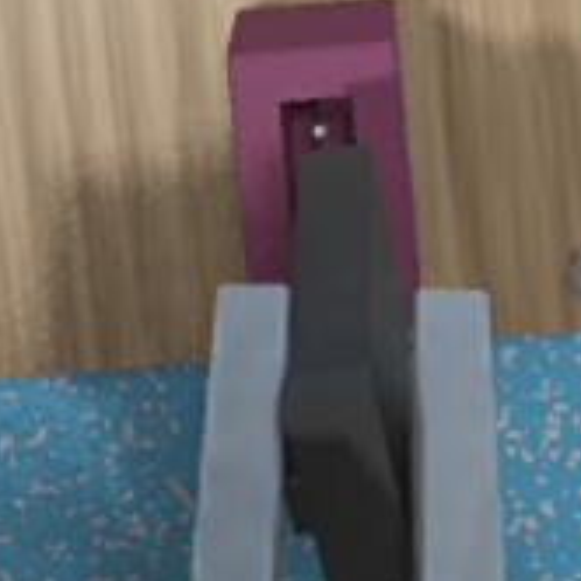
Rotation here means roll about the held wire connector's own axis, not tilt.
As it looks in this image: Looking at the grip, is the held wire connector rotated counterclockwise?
Yes

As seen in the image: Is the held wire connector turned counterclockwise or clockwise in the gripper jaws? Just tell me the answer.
Counterclockwise

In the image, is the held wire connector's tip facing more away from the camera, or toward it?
Away

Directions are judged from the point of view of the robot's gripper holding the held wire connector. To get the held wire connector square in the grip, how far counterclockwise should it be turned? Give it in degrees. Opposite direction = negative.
-12

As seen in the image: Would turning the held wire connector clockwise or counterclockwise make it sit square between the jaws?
Clockwise
